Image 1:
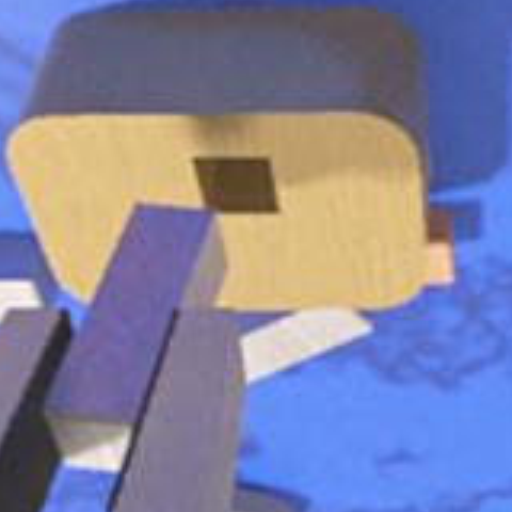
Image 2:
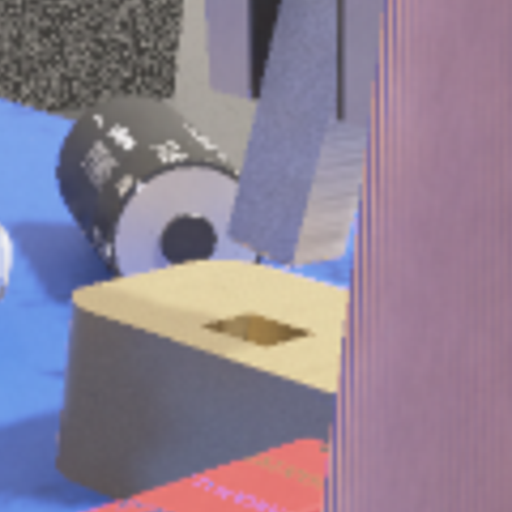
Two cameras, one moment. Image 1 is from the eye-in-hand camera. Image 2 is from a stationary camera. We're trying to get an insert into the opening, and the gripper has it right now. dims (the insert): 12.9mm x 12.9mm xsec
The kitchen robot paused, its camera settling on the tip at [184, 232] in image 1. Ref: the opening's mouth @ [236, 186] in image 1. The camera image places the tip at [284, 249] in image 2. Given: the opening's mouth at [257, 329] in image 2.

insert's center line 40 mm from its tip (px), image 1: [101, 436]
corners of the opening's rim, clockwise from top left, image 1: [190, 157], [269, 156], [280, 213], [205, 214]
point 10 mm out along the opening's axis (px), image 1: [229, 227]
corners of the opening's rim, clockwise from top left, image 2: [199, 326], [250, 312], [316, 333], [265, 347]
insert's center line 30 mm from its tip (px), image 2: [332, 56]
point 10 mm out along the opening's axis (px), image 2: [265, 268]
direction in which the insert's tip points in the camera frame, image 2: [-0.15, 0.86, 0.48]
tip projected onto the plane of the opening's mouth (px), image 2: [271, 343]
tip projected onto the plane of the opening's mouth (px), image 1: [198, 169]
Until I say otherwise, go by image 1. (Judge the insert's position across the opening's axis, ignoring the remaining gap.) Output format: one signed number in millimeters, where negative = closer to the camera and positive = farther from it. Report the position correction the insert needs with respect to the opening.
1.9
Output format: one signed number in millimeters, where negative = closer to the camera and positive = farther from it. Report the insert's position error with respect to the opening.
-1.9
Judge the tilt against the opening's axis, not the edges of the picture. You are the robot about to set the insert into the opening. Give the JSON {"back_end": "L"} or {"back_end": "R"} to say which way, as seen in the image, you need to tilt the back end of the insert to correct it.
{"back_end": "R"}
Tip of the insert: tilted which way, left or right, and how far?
7° to the right
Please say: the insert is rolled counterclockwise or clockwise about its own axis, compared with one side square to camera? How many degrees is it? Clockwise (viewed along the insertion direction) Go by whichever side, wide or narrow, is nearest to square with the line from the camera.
counterclockwise, 25°
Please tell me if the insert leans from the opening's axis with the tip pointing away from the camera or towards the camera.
towards
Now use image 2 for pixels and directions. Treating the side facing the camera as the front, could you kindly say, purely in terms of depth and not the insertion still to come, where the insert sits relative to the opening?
In front of it
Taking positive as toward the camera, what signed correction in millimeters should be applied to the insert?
-6.6 mm
